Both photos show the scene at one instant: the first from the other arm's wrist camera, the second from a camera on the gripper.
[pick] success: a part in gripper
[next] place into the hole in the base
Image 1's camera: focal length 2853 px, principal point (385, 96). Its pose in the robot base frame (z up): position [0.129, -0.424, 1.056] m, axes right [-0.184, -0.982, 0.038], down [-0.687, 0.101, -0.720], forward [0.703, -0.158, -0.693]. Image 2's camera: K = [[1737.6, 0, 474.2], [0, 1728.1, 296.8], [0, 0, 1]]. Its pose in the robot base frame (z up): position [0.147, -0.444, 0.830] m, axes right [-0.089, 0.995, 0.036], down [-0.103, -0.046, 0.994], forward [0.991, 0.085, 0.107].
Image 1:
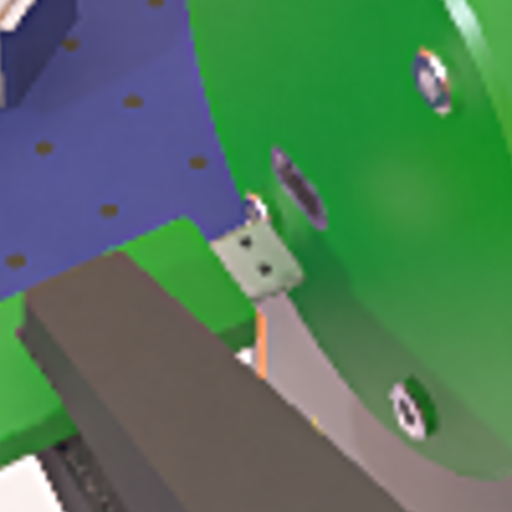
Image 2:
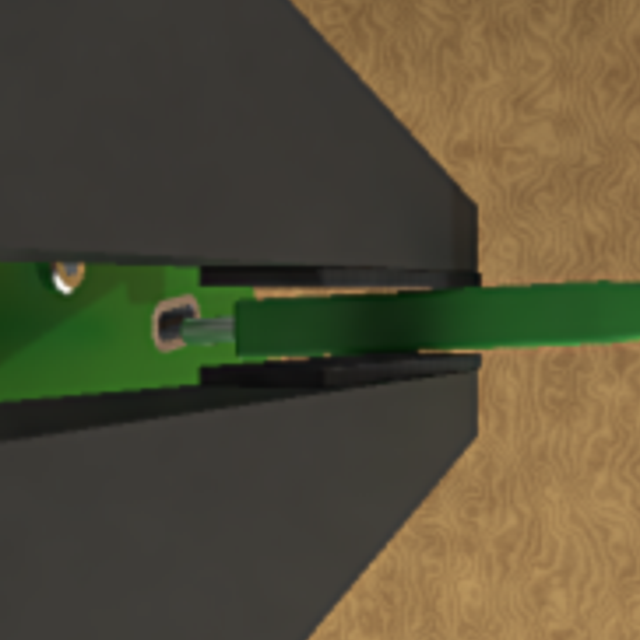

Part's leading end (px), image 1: (284, 249)
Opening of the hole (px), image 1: (298, 187)
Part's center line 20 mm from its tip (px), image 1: (105, 334)
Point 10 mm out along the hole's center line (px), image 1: (211, 223)
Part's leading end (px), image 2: (198, 331)
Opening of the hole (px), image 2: (176, 322)
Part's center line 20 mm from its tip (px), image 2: (389, 322)
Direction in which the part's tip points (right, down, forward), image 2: [-0.95, 0.05, 0.30]
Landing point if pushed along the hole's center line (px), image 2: (147, 331)
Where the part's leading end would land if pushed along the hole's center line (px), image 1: (332, 229)
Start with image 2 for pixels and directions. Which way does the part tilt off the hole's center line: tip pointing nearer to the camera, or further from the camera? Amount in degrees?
Further, 2°
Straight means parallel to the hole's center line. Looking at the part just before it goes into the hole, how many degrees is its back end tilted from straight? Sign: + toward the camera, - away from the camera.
+2°
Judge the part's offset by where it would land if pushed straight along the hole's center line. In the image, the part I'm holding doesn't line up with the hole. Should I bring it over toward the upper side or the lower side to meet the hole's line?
upper
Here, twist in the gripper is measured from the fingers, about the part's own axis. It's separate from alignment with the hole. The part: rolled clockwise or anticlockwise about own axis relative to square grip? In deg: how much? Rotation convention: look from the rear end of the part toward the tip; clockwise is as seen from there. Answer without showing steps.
0°
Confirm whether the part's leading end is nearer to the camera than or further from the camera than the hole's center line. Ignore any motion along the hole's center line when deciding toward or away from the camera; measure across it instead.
Nearer
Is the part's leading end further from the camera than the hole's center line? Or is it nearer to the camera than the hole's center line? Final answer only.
Nearer
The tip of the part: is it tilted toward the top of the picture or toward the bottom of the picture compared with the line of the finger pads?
Down
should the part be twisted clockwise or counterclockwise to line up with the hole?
counterclockwise
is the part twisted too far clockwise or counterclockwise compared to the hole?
clockwise
